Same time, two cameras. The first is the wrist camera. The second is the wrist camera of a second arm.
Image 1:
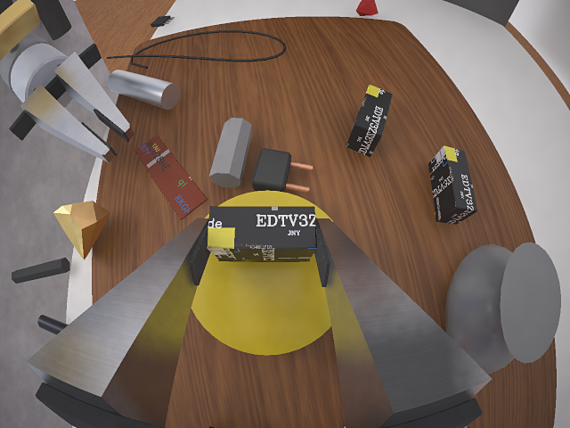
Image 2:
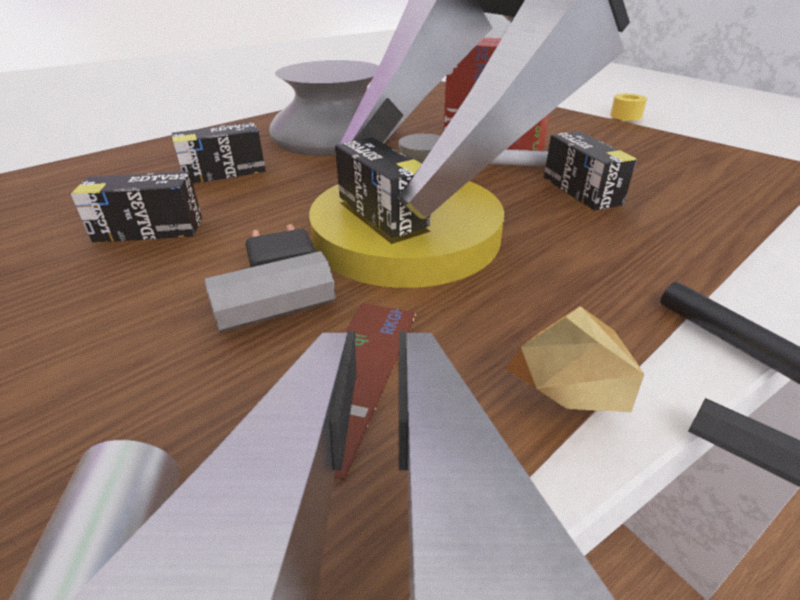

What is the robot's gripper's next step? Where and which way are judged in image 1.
It's lined up and straight, so slide it straight in.

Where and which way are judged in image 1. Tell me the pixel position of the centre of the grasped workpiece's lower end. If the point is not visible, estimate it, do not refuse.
(263, 242)

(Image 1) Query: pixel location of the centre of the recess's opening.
(264, 243)

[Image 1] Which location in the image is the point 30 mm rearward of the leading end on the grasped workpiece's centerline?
(261, 227)

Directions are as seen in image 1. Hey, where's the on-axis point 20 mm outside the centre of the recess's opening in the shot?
(262, 234)

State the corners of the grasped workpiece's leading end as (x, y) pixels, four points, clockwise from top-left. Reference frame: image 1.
(221, 225), (307, 225), (308, 259), (219, 258)

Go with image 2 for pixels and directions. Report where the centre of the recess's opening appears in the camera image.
(382, 216)

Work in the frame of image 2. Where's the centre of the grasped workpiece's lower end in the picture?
(382, 212)

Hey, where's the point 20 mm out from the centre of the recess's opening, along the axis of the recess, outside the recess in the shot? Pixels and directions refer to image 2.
(381, 181)

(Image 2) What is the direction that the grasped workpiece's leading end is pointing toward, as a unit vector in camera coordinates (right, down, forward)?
[0.01, 0.81, 0.59]

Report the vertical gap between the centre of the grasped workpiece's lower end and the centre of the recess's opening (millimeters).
3 mm

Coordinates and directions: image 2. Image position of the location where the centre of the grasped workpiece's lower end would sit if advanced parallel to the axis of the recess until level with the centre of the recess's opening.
(382, 216)

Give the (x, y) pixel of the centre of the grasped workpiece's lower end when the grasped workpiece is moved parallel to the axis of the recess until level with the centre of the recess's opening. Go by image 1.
(263, 243)
